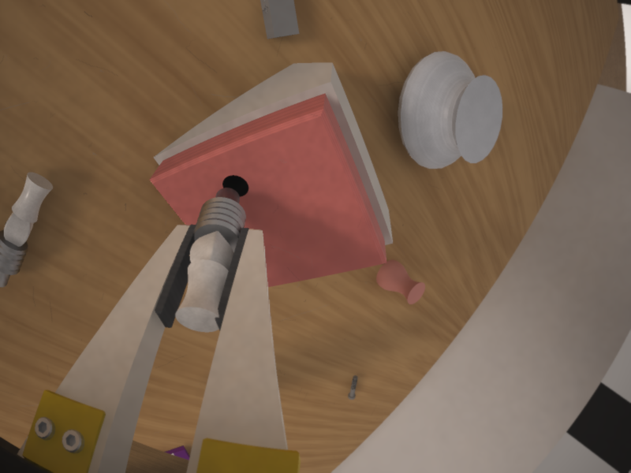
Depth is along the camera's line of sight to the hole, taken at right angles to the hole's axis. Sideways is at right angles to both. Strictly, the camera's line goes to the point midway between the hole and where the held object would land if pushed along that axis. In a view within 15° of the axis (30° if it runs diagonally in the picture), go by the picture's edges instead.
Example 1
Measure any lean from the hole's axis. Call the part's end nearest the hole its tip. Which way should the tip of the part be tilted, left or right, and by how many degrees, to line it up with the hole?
Right, 5 degrees

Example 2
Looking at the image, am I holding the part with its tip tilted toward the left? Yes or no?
Yes

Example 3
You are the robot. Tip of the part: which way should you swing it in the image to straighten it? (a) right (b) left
a

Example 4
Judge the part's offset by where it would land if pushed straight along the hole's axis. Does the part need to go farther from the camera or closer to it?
Closer to the camera, by 2 mm.

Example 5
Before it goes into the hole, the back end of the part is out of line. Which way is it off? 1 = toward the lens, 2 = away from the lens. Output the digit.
1

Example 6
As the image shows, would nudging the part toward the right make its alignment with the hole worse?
No

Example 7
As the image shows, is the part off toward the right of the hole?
No

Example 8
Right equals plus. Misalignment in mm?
-1 mm
